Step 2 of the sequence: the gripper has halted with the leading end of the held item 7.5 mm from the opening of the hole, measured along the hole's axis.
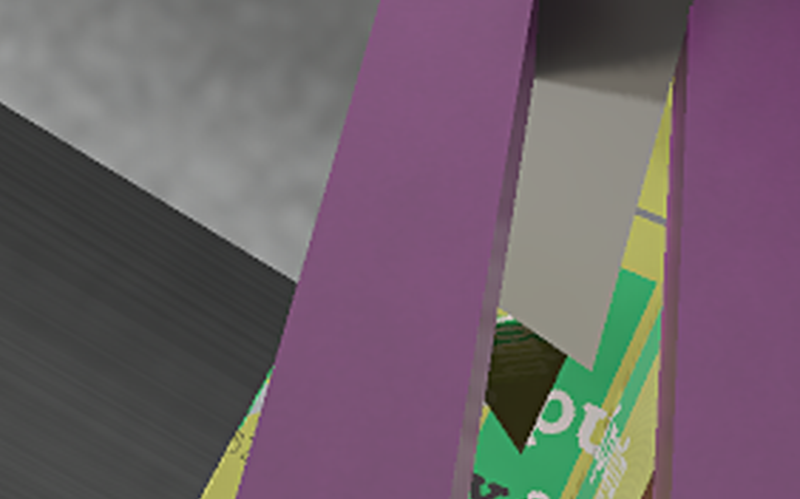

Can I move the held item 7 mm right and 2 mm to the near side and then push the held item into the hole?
No. That move goes the wrong way. Swing the held item's back end 17.6° left and 10.4° to the near side, pivoting on its leading end. Turn it 20.1° clockwise, as seen from its back end. Shift the held item 7 mm left and 2 mm to the near side. Then slide it straight in.
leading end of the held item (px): [557, 306]
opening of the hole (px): [514, 360]
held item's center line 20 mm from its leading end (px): [583, 198]
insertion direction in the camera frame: [0.13, 0.50, 0.86]
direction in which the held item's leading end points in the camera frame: [-0.11, 0.70, 0.70]
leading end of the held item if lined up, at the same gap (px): [506, 341]
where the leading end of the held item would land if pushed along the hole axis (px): [564, 327]
